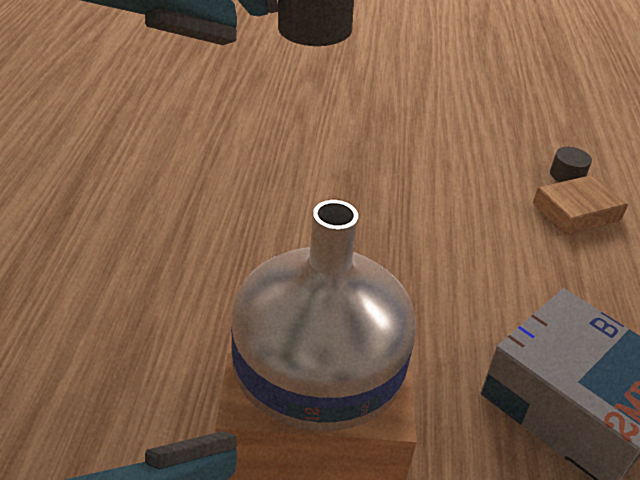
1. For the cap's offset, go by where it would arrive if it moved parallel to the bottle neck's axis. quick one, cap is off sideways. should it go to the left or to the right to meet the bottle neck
to the right
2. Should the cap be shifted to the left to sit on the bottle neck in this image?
No
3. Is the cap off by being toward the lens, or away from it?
Away from the lens, 24.3 mm.
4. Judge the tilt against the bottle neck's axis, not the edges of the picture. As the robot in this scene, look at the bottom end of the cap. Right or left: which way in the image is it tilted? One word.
right
